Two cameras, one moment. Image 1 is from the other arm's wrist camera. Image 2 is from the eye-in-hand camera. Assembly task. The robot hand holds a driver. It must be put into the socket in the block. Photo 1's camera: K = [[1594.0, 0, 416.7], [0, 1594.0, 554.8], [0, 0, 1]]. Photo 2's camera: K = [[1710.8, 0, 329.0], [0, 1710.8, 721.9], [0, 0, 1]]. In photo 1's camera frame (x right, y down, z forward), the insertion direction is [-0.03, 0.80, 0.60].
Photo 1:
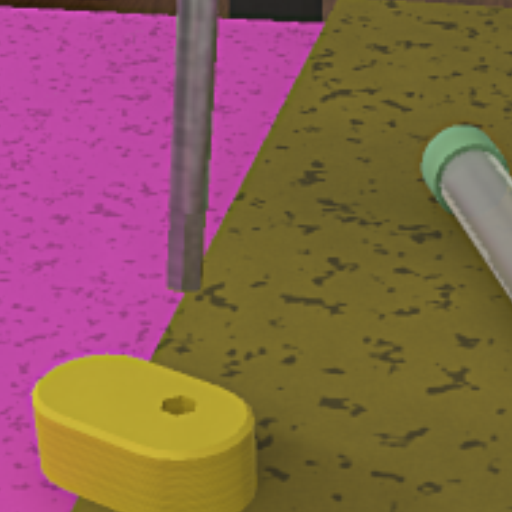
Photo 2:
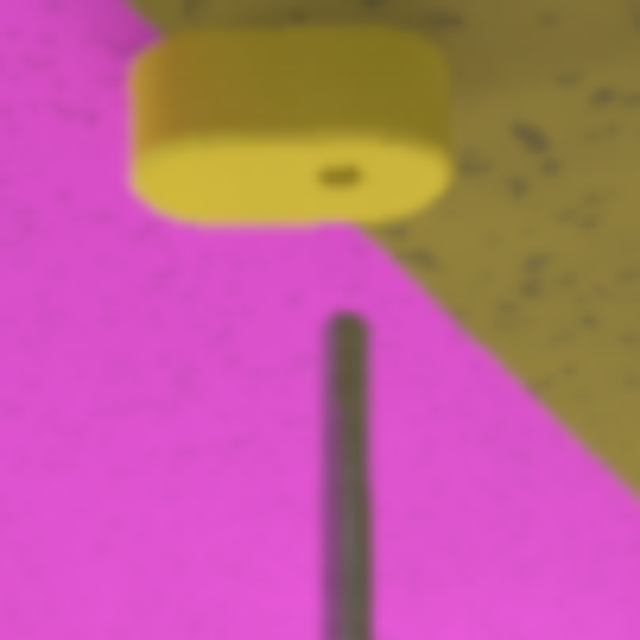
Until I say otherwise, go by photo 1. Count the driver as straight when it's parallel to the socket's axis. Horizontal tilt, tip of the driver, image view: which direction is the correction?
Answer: Right

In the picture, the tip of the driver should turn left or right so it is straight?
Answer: right

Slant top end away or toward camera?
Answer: toward

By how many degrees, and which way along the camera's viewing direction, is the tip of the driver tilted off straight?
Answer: 10° toward the camera

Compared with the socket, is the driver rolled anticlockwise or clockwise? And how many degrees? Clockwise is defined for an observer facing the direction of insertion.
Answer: Can't tell exactly from this view: probably between 26° clockwise and 7° anticlockwise. A closer look or another angle would help.

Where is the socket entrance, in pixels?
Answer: (179, 405)

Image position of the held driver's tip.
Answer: (184, 288)

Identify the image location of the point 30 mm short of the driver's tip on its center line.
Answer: (196, 37)

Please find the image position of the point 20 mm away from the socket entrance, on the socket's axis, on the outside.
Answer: (169, 263)

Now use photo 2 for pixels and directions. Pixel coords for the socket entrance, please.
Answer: (341, 177)

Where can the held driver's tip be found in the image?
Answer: (344, 322)

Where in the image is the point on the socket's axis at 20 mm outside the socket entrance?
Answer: (347, 378)

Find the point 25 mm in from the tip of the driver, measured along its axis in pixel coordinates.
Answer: (345, 566)

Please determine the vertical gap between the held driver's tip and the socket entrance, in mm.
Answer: 16 mm

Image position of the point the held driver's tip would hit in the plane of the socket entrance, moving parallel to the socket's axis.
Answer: (340, 164)

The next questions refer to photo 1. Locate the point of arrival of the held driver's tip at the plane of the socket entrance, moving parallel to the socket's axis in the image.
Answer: (191, 396)

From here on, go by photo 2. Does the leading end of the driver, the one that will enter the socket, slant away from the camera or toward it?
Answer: away

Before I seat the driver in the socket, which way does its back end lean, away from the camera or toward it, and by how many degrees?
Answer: Toward the camera, by 12 degrees.
